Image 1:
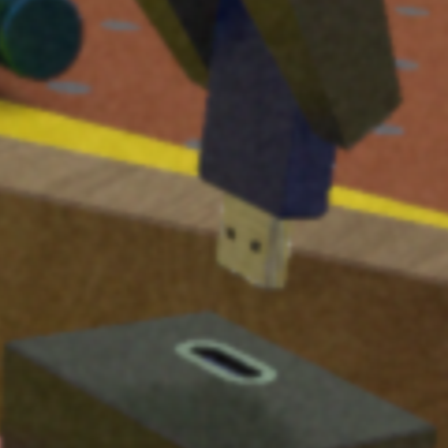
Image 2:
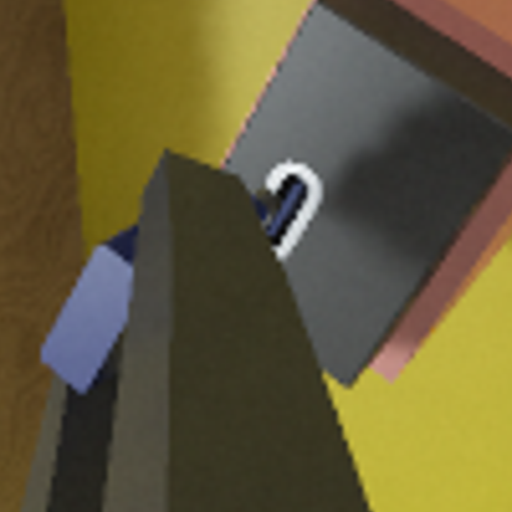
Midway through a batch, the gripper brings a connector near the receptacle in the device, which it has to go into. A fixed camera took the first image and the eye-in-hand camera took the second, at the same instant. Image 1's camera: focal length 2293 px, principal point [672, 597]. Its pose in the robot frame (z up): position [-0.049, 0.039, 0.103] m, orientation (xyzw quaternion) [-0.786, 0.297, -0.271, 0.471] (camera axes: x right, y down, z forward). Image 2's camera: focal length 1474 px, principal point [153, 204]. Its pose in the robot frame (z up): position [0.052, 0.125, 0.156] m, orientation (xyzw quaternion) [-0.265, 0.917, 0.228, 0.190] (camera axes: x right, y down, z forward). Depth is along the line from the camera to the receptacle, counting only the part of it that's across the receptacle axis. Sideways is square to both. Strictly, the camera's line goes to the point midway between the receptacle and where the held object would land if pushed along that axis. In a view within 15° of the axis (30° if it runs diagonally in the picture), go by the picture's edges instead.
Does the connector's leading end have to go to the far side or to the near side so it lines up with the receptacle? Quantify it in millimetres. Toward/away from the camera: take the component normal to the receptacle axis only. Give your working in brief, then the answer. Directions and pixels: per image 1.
Image 1: leading end at [249, 275], receptacle at [225, 362]
Image 2: leading end at [253, 223], receptacle at [281, 212]
Let g be the gap along the axis, d the offset away from image 1's camera, and s the offset to the right in image 1
s ≈ 1.5 mm
In image 1 it looks 7.8 mm out along the axis: 0.94 g + 0.34 d = 7.8
In image 2 it looks 2.7 mm out along the axis: 0.51 g + 0.81 d - 0.3 s = 2.7
Solving: g = 8.9 mm, d = -1.7 mm
Answer: Far side, 1.7 mm
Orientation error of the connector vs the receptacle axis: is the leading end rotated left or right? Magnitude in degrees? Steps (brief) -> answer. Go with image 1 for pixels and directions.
Leading end at [249, 275]
10 mm back along its center line: [265, 165]
If it were straight, that would be at [257, 164]
The difference has a component of 7.8 px right
At about 11.78 px/mm, that's 7.8 / 11.78 = 0.7 mm
Its back end leans asin(0.7 / 10) = 4° that way, so its leading end points left
Answer: Left, 4°
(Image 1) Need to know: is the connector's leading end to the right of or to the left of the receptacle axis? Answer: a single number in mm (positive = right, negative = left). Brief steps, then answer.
Leading end at [249, 275], receptacle at [225, 362]
Gap along the axis ≈ 8.9 mm
Pushed straight in, it lands at [242, 370]
Its miss has a component of 17.0 px right
Scale that way ≈ 11.32 px/mm
Offset = 17.0 / 11.32 = 1.5 mm
Answer: 1.5
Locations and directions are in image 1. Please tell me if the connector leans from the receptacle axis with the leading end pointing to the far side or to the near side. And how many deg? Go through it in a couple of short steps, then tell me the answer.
If it were straight, the connector would be seen about 72° from end-on
It's seen about 74° from end-on
Its back end leans 74 - 72 = 2° to the far side, so its leading end points to the near side
Answer: Near side, 2°
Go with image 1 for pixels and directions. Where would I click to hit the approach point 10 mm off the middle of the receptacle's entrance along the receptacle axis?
[233, 255]
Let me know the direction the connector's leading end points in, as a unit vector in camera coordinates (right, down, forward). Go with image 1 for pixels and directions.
[-0.21, 0.90, 0.38]
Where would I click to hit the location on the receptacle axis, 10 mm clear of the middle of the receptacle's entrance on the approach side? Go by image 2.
[238, 246]
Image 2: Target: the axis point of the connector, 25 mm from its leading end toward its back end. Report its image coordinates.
[108, 310]
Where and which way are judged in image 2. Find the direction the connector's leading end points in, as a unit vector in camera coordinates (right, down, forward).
[0.51, -0.26, 0.82]
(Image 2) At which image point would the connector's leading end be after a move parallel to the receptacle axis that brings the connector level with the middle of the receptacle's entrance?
[291, 193]
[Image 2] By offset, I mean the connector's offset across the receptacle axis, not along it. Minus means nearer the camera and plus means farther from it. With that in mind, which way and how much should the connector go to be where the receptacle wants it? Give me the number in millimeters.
+2.2 mm
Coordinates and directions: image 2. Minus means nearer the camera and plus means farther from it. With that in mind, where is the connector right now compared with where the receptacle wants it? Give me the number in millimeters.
-2.2 mm
